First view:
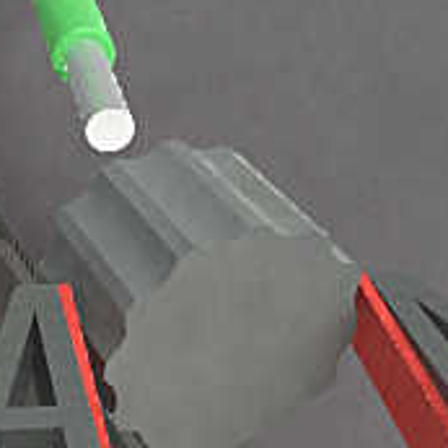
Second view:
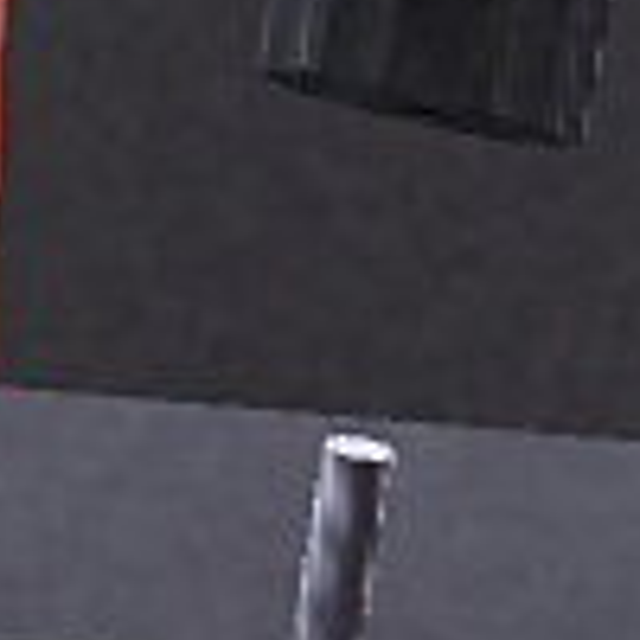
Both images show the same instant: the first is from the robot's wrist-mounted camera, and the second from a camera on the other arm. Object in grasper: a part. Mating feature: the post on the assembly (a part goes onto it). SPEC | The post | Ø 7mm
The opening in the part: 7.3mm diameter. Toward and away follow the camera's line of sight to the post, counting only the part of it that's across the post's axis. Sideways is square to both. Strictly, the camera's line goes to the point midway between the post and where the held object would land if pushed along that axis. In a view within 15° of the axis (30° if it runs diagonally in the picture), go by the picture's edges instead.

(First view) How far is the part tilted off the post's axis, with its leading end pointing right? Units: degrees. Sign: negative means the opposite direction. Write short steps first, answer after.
Leading end at [155, 253]
20 mm back along its center line: [234, 346]
If it were straight, that would be at [190, 351]
The difference has a component of 42.9 px right
At about 9.19 px/mm, that's 42.9 / 9.19 = 4.7 mm
Its tail end leans asin(4.7 / 20) = 14° that way, so its leading end points left
So: -14

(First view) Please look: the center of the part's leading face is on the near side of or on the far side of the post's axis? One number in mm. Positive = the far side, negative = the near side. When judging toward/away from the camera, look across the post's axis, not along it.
+0.1
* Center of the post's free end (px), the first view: [110, 130]
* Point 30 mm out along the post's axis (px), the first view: [149, 237]
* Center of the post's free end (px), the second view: [359, 448]
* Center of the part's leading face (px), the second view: [417, 109]
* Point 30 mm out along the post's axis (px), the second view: [410, 146]
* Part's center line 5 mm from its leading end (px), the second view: [428, 56]
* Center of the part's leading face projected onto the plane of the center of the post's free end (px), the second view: [360, 448]
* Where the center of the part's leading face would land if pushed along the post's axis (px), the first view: [110, 130]

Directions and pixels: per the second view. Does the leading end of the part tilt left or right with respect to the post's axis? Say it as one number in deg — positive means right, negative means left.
-2
